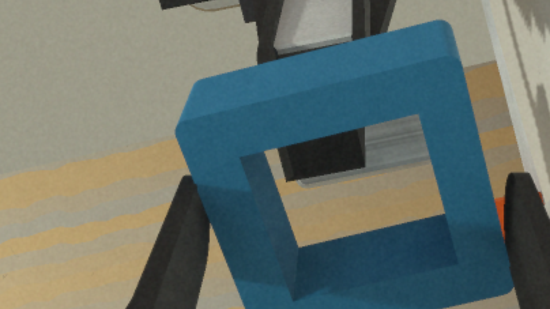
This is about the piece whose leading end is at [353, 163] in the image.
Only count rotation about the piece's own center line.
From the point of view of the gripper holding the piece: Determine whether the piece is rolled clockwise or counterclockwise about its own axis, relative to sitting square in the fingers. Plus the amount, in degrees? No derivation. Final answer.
15° counterclockwise
